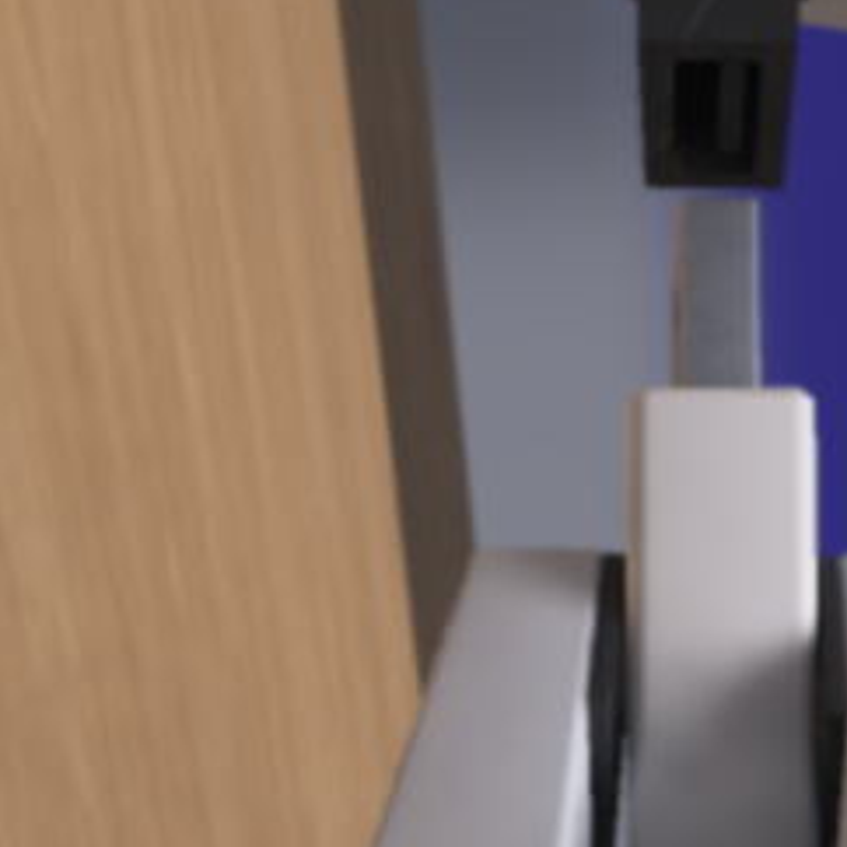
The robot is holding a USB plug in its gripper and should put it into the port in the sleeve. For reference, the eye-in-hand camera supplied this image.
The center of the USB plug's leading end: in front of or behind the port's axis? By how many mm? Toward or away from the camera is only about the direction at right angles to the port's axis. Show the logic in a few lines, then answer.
Tip at (713, 243), port at (715, 120)
Gap along the axis ≈ 5.2 mm
Pushed straight in, it lands at (715, 164)
Its miss has a component of 43.5 px away from the viewer
Scale that way ≈ 8.63 px/mm
Offset = 43.5 / 8.63 = 5.0 mm
So: 5.0 mm behind
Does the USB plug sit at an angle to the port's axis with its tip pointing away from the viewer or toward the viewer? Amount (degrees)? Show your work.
If it were straight, the USB plug would be seen about 64° from end-on
It's seen about 64° from end-on
Its back end leans 64 - 64 = 0°
So: 0 deg
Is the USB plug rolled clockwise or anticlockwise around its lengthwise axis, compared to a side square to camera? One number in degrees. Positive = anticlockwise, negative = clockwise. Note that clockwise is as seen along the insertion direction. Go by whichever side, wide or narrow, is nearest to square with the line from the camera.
-3
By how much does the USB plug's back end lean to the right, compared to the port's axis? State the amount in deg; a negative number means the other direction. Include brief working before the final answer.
Tip at (713, 243)
30 mm back along its center line: (716, 726)
If it were straight, that would be at (700, 726)
The difference has a component of 15.4 px to the right
At about 17.18 px/mm, that's 15.4 / 17.18 = 0.9 mm
Its back end leans asin(0.9 / 30) = 2° that way, so its tip points to the left
So: 2
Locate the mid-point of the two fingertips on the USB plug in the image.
(719, 633)
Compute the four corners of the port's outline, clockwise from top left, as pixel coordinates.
(670, 59), (763, 60), (755, 175), (672, 173)
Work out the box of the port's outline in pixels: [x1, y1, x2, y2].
[670, 59, 763, 175]
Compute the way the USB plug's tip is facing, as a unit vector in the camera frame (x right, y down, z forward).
[0.00, -0.99, 0.16]
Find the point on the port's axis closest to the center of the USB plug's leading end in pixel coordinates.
(713, 203)
